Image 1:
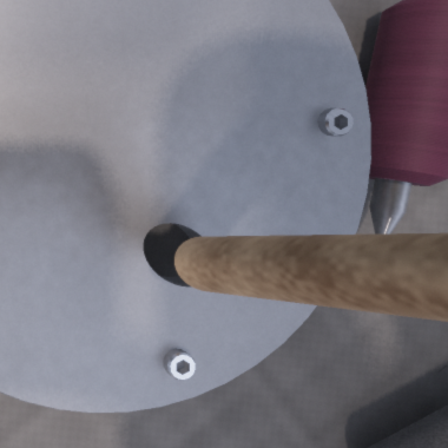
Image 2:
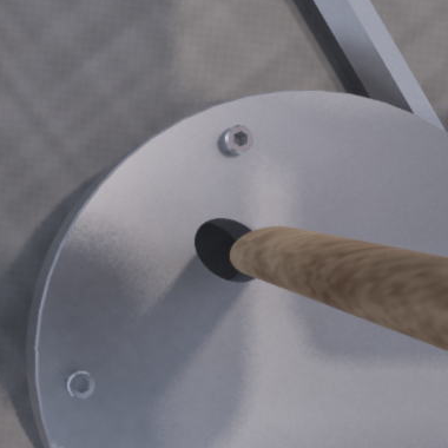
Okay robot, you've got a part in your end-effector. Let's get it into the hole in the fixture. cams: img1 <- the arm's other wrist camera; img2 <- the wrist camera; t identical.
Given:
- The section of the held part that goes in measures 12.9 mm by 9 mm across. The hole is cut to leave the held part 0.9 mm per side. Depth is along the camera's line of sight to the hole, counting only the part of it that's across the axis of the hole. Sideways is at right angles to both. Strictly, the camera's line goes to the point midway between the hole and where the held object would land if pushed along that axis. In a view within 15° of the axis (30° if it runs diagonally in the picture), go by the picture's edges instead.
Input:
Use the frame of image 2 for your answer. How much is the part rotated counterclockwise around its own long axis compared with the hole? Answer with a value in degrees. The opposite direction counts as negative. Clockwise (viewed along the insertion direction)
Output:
33
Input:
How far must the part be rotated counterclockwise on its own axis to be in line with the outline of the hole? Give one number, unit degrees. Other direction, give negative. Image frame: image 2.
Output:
-33
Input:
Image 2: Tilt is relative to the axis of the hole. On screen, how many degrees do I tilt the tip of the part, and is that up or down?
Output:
15°, down
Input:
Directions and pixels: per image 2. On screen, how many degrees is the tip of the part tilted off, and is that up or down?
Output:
15°, up
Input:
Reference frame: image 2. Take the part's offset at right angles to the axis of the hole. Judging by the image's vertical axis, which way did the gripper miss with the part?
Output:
Down
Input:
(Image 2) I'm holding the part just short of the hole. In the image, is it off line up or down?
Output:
down
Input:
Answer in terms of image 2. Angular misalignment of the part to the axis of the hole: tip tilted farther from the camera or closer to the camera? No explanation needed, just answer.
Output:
farther
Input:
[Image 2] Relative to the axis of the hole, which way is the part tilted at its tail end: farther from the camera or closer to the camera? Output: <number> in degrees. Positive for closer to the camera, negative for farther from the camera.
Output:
11
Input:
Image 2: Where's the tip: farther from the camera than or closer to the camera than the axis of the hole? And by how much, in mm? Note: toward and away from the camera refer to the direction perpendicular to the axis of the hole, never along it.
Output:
0.7 mm farther
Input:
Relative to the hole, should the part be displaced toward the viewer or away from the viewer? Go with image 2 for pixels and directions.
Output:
Toward the viewer
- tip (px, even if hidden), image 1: (203, 263)
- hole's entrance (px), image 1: (179, 255)
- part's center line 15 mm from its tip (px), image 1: (301, 268)
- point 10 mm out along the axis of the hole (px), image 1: (223, 274)
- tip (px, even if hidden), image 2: (268, 251)
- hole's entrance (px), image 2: (230, 250)
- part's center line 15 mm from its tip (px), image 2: (348, 273)
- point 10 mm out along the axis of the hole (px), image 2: (282, 246)
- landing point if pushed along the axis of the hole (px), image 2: (234, 253)
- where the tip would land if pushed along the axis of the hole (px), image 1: (175, 251)
